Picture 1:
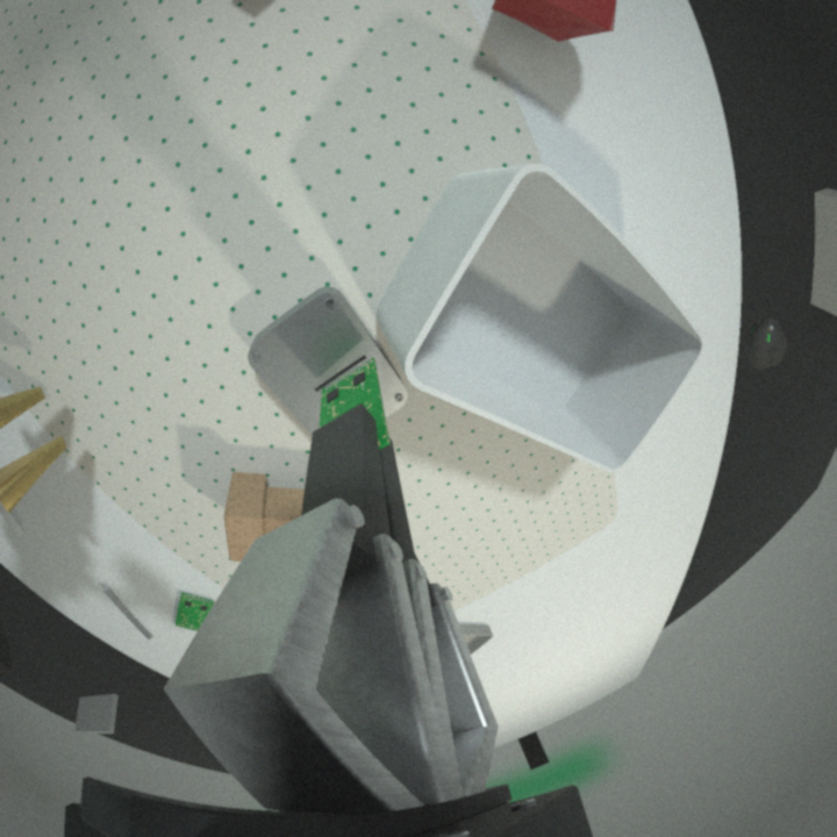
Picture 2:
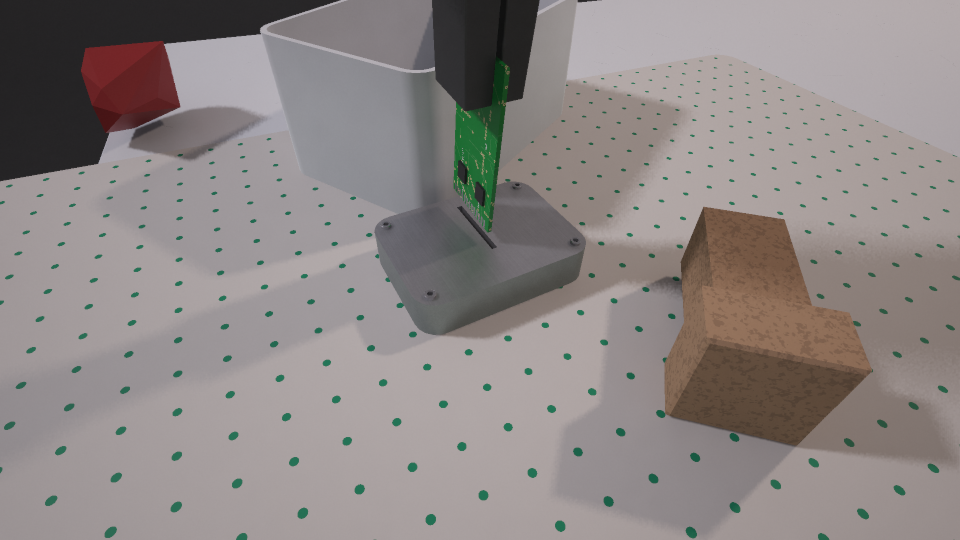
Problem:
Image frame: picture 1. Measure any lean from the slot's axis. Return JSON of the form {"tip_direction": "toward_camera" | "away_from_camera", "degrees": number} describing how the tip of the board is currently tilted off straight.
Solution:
{"tip_direction": "toward_camera", "degrees": 3}

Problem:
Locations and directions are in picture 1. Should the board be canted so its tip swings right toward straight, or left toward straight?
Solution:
Left

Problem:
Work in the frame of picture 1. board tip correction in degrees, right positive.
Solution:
-5

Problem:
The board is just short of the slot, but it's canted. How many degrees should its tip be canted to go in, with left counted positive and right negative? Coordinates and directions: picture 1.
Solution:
+5°

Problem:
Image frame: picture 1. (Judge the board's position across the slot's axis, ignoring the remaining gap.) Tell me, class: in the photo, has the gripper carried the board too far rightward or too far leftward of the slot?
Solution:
It has carried it too far rightward.

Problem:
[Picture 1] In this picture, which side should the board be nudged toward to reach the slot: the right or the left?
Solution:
It should be nudged toward the left.

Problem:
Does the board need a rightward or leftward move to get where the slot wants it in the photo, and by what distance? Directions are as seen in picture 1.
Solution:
Leftward, 3.6 mm

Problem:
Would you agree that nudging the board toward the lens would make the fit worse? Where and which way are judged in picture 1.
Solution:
Yes

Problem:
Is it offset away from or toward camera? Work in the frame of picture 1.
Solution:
Toward

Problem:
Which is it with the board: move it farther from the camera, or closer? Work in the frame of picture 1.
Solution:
Move it farther from the camera, 1.7 mm.
